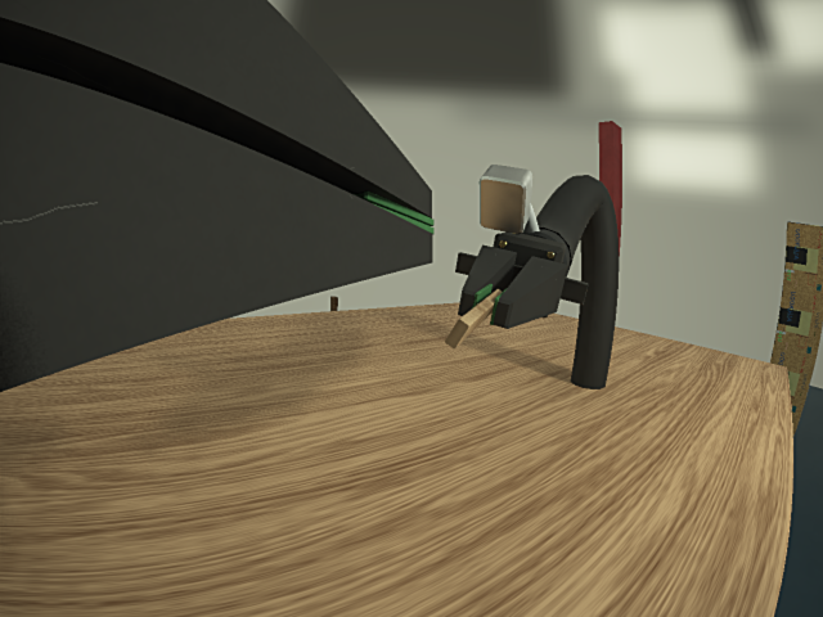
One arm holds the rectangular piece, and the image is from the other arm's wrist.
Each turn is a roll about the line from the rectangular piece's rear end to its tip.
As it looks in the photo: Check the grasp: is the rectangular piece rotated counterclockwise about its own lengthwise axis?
no
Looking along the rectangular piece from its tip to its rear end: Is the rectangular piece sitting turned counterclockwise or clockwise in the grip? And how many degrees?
clockwise, 20 degrees
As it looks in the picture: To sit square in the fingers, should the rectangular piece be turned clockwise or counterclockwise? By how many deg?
counterclockwise, 20 degrees
